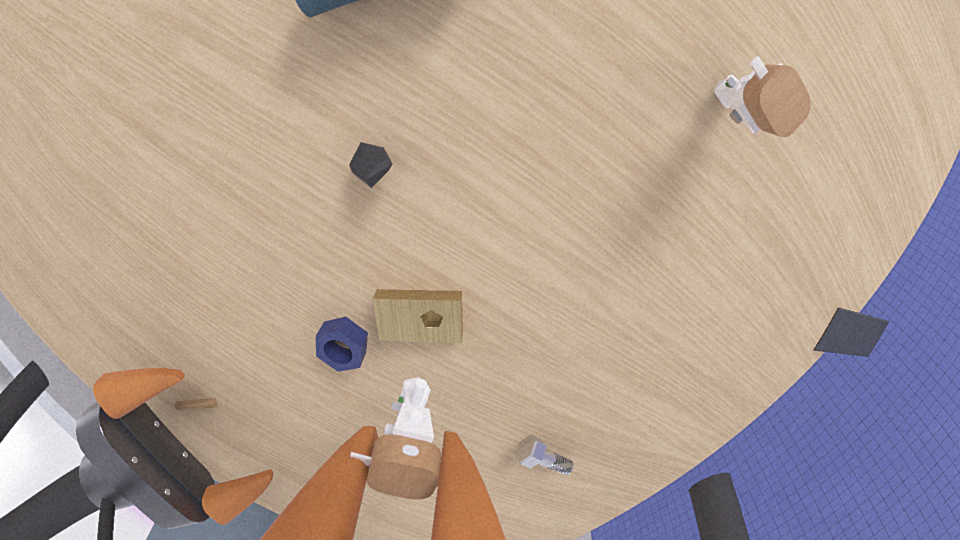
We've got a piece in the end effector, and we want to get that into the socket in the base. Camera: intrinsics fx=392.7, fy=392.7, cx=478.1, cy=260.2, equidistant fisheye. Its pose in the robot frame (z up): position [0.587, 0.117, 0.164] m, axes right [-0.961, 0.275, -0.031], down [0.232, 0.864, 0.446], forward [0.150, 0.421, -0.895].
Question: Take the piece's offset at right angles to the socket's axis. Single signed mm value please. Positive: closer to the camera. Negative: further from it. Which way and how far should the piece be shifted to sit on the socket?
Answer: 4
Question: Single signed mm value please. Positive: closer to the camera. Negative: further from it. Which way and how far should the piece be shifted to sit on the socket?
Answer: 4
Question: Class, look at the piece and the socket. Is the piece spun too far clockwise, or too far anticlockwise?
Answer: clockwise
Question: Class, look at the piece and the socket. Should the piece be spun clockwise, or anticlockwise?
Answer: anticlockwise
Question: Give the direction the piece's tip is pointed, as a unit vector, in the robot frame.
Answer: [0.04, -0.03, -1.00]
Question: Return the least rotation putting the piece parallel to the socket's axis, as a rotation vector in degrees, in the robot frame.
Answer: [2, 2, 0]
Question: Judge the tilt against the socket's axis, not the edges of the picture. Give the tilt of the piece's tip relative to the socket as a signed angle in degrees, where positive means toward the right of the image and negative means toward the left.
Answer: -3°
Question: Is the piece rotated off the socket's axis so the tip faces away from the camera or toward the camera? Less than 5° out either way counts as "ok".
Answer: ok
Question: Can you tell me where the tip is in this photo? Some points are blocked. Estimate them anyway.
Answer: [415, 385]
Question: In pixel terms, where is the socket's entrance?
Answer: [431, 319]
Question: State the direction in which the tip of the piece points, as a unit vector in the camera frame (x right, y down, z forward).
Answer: [-0.01, -0.46, 0.89]
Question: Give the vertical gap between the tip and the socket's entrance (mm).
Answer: 42 mm
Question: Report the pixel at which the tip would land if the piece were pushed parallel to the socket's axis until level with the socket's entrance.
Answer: [429, 326]
